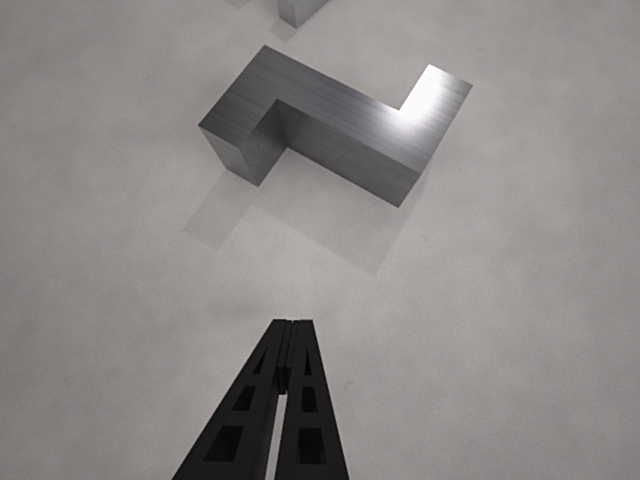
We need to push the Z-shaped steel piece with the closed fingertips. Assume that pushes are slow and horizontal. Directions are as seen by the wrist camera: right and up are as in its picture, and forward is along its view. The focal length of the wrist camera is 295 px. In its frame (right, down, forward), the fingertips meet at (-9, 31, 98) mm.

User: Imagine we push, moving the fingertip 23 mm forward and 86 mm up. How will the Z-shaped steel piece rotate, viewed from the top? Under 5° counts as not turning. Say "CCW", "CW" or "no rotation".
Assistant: CW

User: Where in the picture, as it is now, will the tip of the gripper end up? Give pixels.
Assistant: (297, 106)

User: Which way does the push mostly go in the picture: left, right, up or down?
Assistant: up

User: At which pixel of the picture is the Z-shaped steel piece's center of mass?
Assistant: (335, 131)
